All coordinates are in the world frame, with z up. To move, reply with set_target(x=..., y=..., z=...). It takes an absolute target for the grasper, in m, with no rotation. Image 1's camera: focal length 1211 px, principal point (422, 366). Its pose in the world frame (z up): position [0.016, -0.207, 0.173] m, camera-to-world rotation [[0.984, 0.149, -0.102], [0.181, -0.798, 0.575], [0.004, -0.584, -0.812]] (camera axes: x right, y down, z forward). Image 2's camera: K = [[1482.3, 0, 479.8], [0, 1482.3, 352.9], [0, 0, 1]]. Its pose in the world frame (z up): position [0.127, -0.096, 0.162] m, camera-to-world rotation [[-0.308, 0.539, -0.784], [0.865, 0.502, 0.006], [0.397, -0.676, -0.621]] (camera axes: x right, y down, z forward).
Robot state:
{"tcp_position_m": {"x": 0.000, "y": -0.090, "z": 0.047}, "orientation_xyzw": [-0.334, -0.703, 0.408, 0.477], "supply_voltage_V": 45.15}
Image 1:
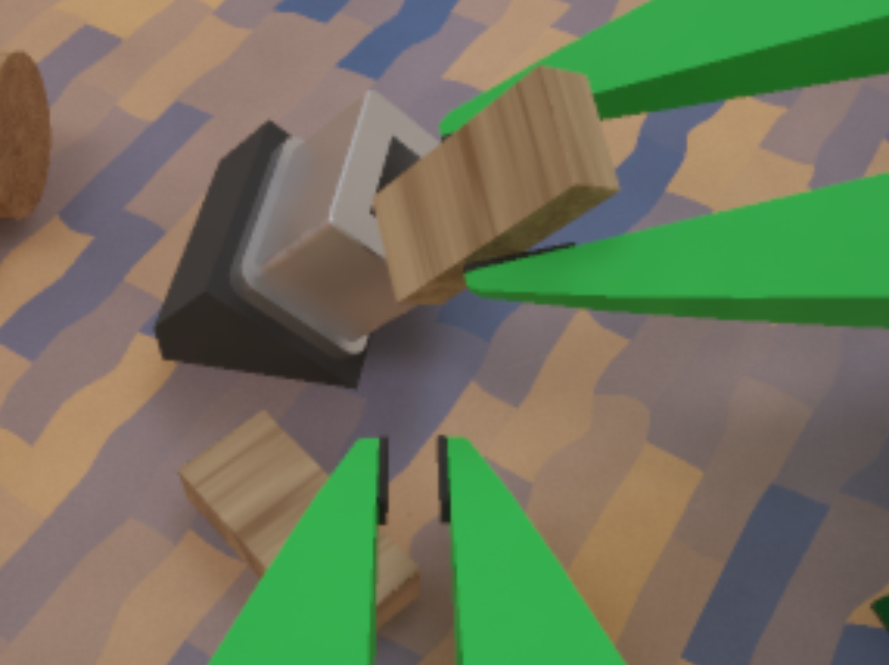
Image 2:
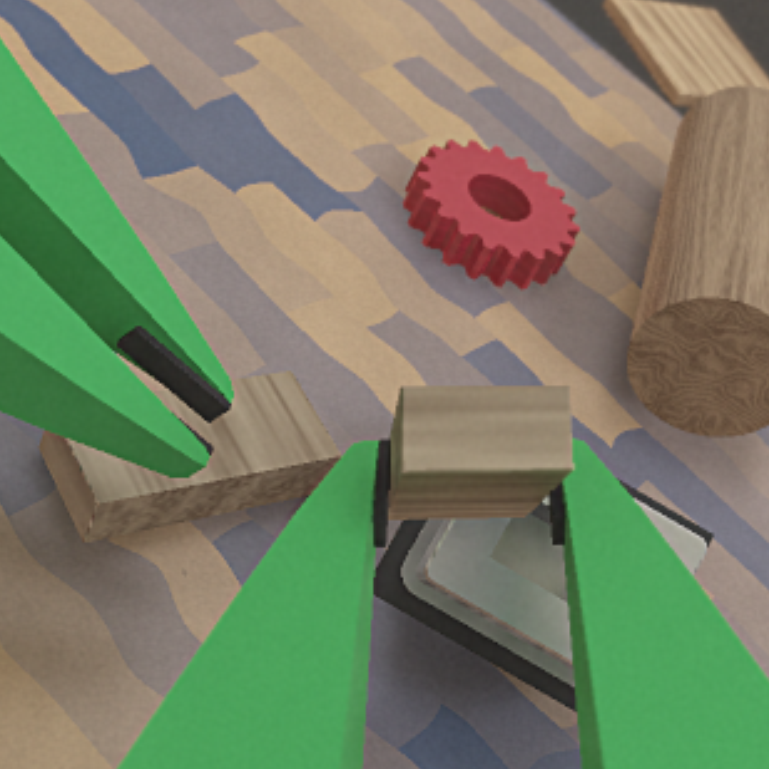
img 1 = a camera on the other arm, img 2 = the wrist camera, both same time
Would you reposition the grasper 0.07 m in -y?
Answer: set_target(x=0.000, y=-0.160, z=0.047)
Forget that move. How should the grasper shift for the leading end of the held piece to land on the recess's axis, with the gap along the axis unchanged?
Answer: set_target(x=0.000, y=-0.072, z=0.047)
